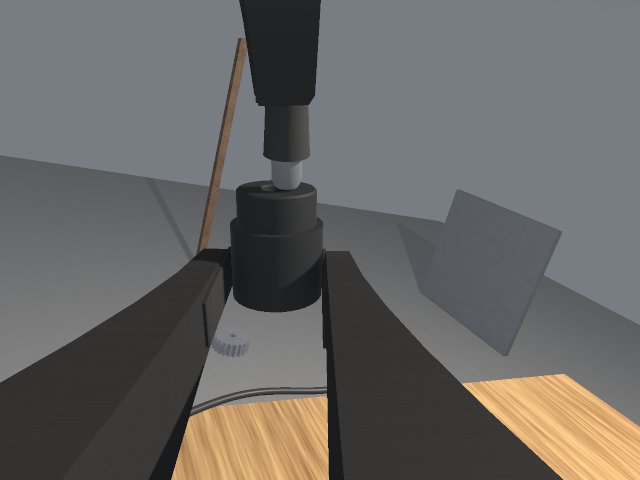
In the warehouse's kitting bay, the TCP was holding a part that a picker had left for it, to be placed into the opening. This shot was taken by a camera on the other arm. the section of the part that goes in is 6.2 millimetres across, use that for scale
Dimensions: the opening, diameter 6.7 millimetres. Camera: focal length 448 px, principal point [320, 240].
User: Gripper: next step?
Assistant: Tilt the part's rear end 10 deg away from the viewer, pivoting on its tip. Shift the part 2.0 mm to the left and 1.8 mm away from the viewer. Then slide it straight in.
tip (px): [286, 185]
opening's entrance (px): [276, 187]
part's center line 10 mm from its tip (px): [286, 137]
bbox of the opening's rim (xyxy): [260, 184, 292, 191]
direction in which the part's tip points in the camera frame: [-0.04, 0.88, 0.48]

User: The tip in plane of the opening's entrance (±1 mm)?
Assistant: yes
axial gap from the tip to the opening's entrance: 0.9 mm
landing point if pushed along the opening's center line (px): [286, 189]
